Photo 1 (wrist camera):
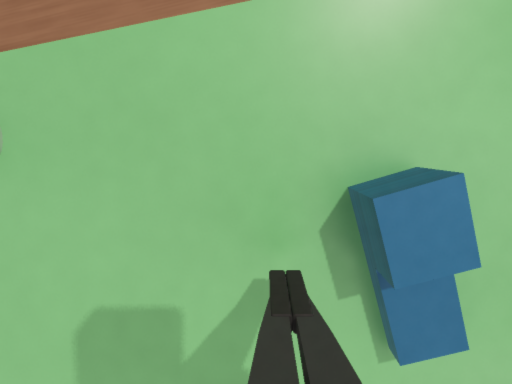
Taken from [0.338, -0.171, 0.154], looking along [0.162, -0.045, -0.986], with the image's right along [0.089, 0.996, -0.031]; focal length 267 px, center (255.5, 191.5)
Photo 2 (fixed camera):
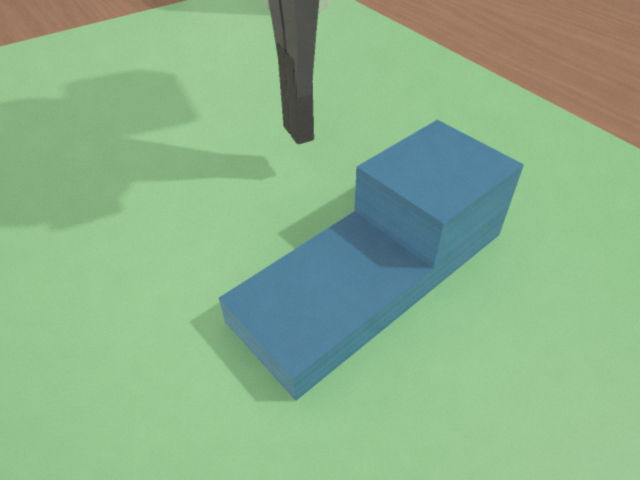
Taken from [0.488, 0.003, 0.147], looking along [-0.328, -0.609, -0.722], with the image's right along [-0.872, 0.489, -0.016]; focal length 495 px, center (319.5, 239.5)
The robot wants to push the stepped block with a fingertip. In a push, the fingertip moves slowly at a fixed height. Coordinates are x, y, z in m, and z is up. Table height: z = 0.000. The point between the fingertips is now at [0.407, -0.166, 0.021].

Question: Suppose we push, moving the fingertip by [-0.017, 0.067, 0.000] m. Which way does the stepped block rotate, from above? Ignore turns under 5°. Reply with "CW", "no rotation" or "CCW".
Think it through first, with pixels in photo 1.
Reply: The push goes from [285, 277] to [414, 237].
In photo 1, it goes mostly right.
The center of mass is at [410, 253]. Projected to the push's height, it's at [417, 258].
The push's line passes above the center of mass.
Pushing right, above the center of mass, turns it clockwise.
Answer: CW

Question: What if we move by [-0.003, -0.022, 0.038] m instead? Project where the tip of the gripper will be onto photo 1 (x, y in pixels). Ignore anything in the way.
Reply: [235, 320]

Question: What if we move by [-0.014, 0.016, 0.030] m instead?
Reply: [327, 277]
